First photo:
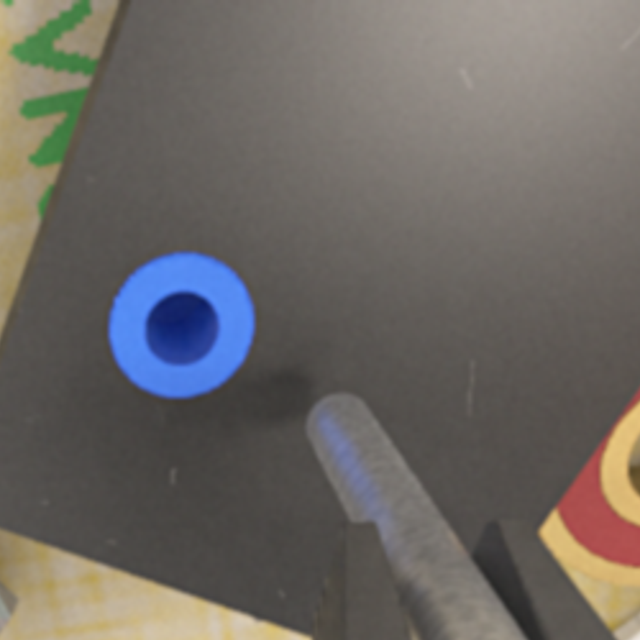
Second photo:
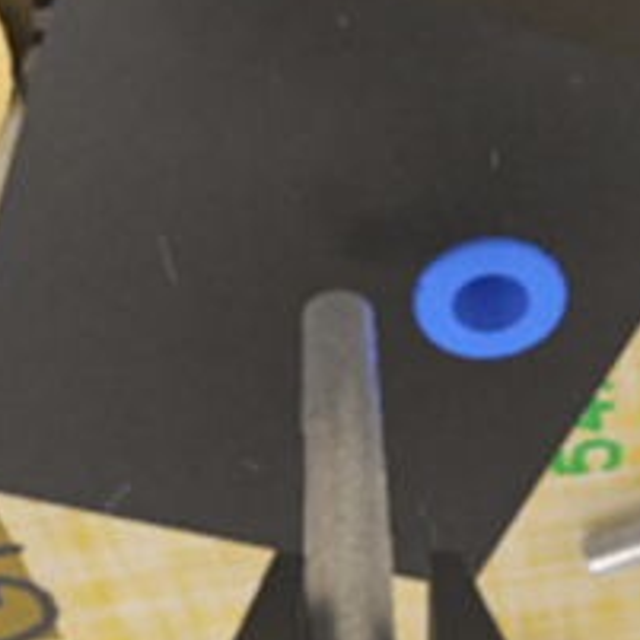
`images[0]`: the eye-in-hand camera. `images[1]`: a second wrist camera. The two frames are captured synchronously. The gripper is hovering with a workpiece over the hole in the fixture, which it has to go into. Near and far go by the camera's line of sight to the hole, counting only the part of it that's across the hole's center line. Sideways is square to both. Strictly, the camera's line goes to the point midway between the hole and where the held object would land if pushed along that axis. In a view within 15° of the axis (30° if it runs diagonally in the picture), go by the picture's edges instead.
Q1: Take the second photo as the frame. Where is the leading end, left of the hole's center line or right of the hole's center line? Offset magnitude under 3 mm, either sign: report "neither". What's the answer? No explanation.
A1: Left
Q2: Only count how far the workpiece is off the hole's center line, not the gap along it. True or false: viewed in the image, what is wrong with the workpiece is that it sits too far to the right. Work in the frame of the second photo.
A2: False
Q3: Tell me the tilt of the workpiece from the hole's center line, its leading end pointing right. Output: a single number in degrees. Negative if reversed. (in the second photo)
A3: 0
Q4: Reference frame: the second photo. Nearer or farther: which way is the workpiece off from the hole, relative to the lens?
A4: Nearer
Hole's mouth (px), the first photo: [181, 329]
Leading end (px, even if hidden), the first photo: [335, 420]
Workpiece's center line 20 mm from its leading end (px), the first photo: [377, 490]
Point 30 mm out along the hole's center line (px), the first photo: [207, 416]
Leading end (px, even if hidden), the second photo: [337, 310]
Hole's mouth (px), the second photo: [490, 304]
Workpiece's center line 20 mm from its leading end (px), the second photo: [344, 456]
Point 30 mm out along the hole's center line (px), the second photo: [532, 514]
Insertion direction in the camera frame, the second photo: [-0.03, -0.53, 0.85]
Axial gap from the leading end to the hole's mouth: 9.1 mm
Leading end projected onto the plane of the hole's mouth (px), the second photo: [334, 255]
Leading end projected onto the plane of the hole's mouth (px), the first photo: [320, 394]
